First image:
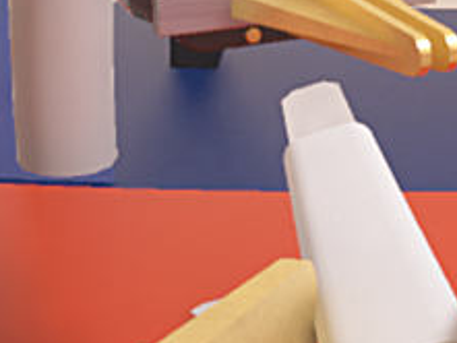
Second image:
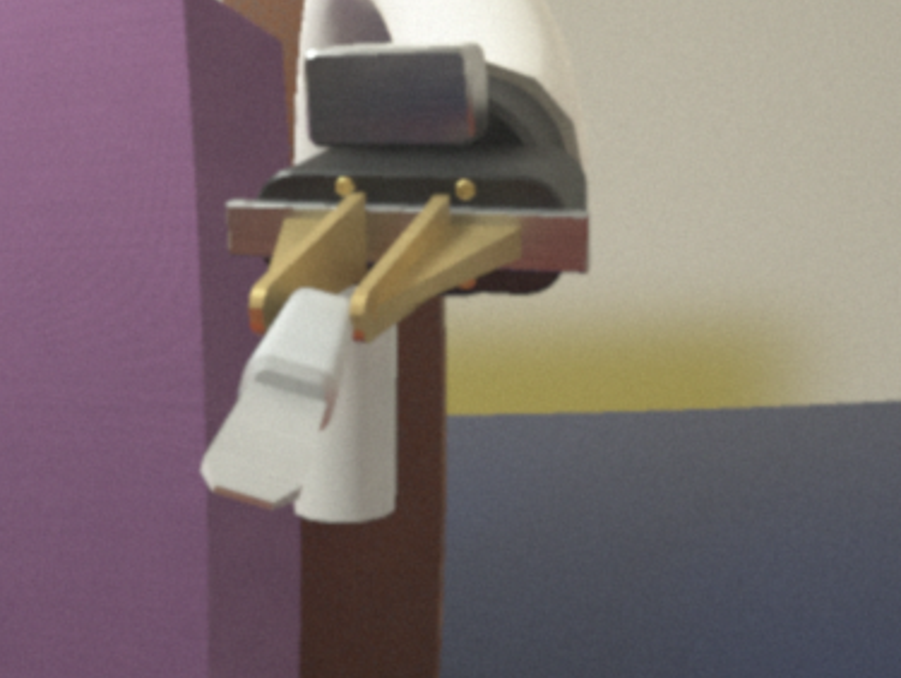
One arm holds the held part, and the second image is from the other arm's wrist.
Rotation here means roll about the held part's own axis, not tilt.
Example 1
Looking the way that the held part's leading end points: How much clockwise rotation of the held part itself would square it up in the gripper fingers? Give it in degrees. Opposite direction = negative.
14
